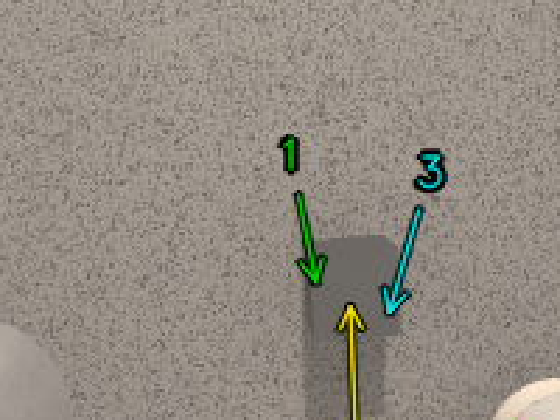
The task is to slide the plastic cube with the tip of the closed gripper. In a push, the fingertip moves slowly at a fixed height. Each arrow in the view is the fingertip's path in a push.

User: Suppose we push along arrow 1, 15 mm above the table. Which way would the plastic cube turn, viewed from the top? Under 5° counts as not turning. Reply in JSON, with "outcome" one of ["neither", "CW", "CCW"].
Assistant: {"outcome": "CCW"}
